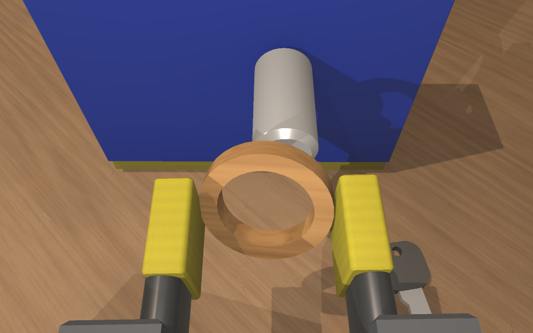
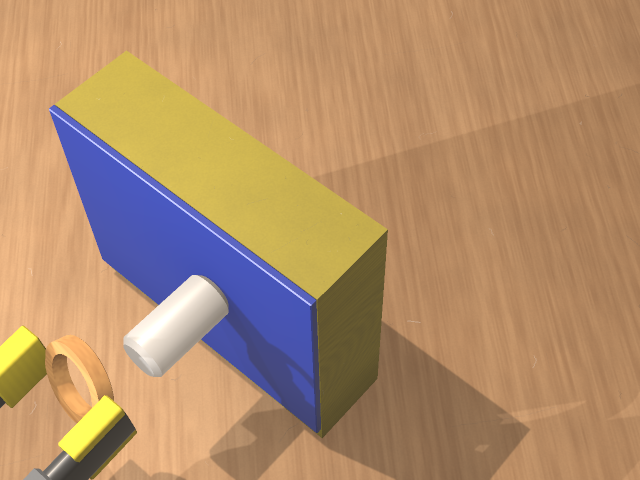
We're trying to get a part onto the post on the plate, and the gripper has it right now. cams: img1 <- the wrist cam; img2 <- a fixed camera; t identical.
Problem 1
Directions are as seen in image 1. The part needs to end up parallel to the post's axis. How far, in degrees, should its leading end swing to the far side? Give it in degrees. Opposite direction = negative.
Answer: -20.5

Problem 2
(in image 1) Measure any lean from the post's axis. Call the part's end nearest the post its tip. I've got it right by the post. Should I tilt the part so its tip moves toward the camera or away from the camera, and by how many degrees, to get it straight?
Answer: Tip toward the camera, 20.5°

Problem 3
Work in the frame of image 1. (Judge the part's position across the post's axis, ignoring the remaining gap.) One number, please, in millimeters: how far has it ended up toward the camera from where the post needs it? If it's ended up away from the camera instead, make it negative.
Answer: +7.2 mm

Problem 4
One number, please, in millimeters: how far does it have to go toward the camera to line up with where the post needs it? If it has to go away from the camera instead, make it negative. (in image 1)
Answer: -7.2 mm
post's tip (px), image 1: [285, 155]
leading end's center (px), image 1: [267, 195]
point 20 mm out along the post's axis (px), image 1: [286, 218]
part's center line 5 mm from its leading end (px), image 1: [265, 209]
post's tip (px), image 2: [138, 360]
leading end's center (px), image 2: [86, 378]
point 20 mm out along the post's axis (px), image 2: [95, 400]
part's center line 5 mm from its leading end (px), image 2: [73, 384]
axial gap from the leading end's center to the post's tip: 17.6 mm
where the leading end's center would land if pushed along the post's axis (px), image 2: [125, 342]
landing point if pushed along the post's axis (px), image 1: [268, 139]

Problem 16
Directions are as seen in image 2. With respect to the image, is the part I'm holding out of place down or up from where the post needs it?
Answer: up

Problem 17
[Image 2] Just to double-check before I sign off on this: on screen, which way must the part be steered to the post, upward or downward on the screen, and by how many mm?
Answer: Downward, 7.6 mm

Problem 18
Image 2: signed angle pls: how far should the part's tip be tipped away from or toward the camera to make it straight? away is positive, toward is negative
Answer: -15.5°

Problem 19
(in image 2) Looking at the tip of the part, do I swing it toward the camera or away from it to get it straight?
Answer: Toward
